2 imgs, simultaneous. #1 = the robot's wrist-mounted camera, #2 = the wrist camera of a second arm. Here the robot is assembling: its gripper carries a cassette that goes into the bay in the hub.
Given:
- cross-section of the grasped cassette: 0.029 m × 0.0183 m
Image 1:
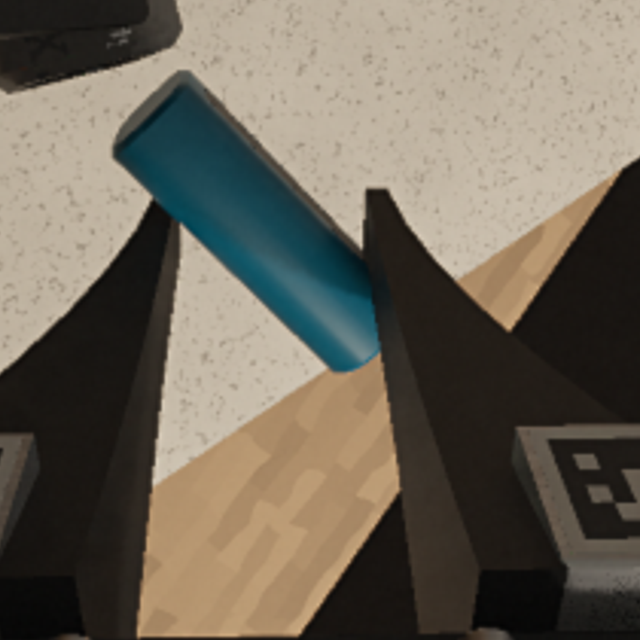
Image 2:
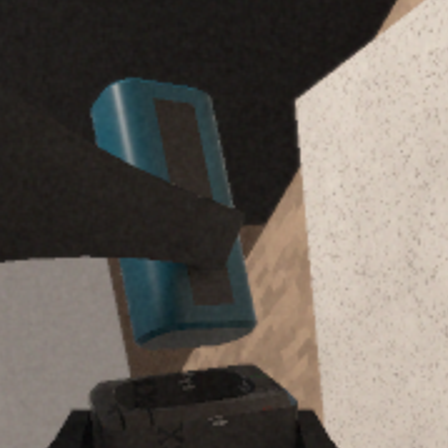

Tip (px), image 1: (147, 106)
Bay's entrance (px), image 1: (85, 72)
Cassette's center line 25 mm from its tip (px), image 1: (244, 204)
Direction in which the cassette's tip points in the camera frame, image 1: [-0.68, -0.69, -0.26]
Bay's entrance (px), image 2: (183, 388)
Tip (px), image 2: (197, 338)
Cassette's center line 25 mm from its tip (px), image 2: (177, 235)
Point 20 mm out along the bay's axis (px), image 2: (179, 298)
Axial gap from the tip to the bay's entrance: 8.2 mm
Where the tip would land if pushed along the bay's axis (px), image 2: (199, 372)
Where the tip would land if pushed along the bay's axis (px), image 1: (134, 60)
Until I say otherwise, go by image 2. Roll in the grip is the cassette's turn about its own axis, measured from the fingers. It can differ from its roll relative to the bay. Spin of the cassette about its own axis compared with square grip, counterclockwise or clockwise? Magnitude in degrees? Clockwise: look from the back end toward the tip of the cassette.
5.6° clockwise
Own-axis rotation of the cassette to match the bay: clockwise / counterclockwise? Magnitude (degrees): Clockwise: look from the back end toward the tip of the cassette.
18.6° clockwise
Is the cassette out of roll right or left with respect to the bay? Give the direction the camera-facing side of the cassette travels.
Right
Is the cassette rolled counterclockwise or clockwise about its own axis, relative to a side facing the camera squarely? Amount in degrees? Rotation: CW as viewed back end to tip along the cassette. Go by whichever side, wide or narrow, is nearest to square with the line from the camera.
33.9° counterclockwise
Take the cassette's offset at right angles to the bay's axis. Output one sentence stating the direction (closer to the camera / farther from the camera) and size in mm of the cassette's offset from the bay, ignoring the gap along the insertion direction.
The cassette is 10.8 mm farther from the camera.
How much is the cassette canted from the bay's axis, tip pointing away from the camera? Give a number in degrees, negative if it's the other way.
-28.2
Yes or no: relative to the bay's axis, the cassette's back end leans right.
No
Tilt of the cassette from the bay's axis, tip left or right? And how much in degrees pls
8.6° right
